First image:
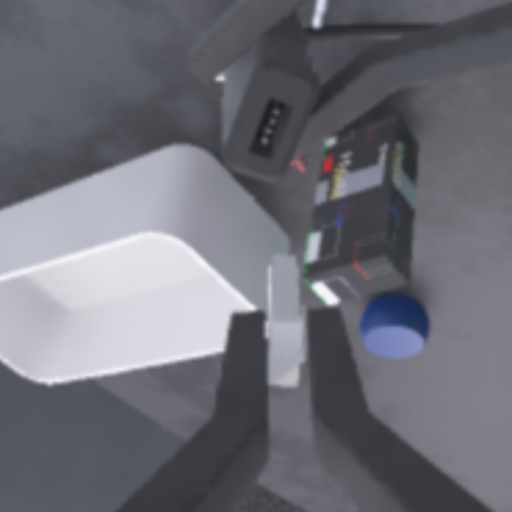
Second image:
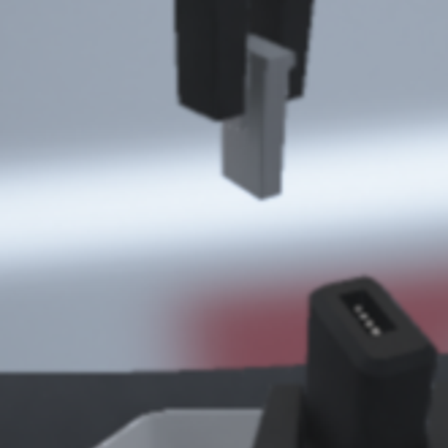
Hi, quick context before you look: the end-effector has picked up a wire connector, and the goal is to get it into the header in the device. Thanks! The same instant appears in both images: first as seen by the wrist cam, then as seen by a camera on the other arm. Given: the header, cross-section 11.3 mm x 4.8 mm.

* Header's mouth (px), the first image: [271, 129]
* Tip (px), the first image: [281, 280]
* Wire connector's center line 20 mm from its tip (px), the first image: [284, 342]
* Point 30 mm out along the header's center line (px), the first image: [279, 197]
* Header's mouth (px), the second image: [367, 311]
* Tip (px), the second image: [250, 185]
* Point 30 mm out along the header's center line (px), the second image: [382, 130]
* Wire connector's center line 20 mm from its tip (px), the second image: [255, 67]
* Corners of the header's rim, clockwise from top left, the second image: [336, 294], [365, 288], [399, 329], [369, 337]
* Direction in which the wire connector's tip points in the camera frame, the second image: [-0.08, 0.93, 0.34]
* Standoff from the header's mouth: 11.5 mm
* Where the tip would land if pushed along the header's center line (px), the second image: [250, 246]
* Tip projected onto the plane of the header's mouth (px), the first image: [278, 251]
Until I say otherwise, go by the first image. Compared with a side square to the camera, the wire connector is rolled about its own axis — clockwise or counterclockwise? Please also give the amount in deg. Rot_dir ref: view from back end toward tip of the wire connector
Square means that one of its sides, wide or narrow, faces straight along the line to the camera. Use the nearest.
Clockwise, 6°
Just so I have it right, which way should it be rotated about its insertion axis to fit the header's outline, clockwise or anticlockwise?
Clockwise
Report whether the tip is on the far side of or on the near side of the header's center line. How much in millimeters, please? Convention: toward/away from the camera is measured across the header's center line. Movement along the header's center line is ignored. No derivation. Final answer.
Far side, 25.3 mm
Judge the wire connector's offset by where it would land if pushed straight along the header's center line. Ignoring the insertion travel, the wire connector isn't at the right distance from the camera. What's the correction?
Bring it closer to the camera.
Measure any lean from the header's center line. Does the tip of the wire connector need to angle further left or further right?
Further left
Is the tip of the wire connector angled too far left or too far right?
Too far right
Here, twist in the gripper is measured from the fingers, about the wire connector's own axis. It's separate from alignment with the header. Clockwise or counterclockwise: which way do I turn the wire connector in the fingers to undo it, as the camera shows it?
counterclockwise
